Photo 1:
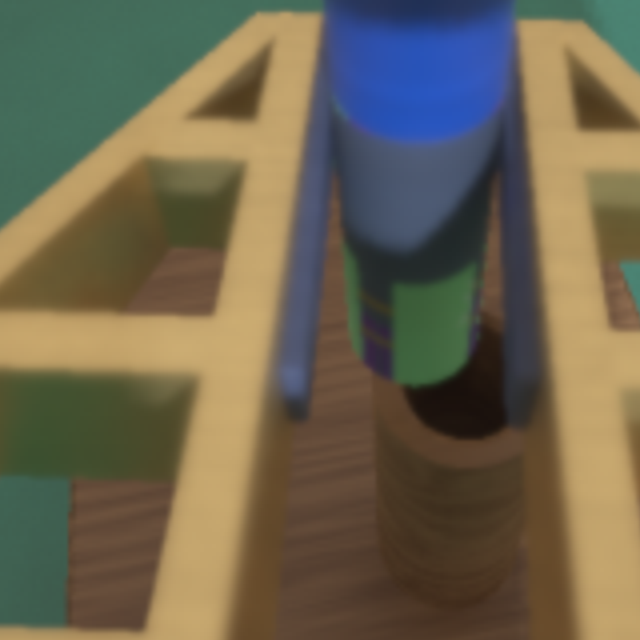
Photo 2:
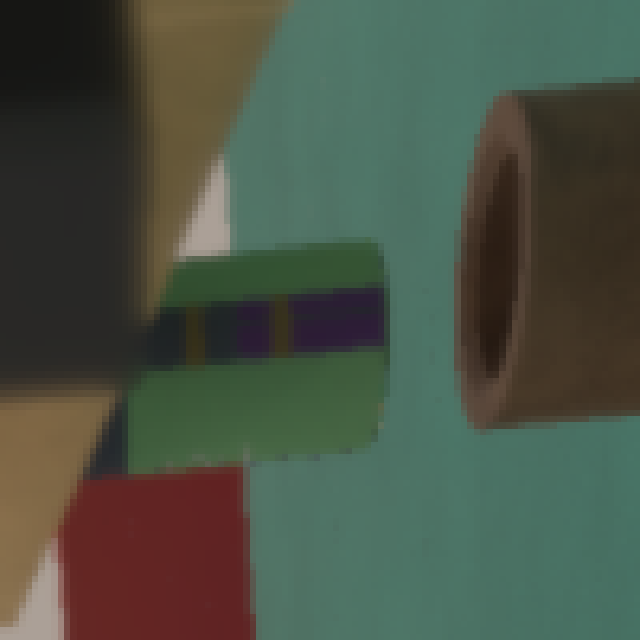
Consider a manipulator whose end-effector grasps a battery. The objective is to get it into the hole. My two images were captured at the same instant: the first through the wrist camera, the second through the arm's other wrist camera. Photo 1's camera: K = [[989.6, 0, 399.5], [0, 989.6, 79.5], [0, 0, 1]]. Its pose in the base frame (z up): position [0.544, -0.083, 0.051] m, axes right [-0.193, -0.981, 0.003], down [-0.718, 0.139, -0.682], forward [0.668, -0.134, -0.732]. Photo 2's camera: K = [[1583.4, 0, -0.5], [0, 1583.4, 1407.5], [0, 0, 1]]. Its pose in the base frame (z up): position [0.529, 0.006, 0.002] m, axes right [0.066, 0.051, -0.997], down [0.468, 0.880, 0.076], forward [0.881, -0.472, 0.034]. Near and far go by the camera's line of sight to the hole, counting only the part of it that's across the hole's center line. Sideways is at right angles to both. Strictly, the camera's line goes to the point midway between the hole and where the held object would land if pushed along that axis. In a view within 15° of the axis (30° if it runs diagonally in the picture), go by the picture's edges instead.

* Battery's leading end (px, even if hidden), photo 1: [413, 326]
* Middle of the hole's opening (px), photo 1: [465, 373]
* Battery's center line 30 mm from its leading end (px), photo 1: [417, 73]
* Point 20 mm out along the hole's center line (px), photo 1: [479, 244]
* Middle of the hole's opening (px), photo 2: [489, 269]
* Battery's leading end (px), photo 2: [372, 347]
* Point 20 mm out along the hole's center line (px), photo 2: [152, 303]
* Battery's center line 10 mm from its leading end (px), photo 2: [202, 365]
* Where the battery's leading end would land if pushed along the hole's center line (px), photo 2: [500, 334]
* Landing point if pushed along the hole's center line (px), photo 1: [412, 369]
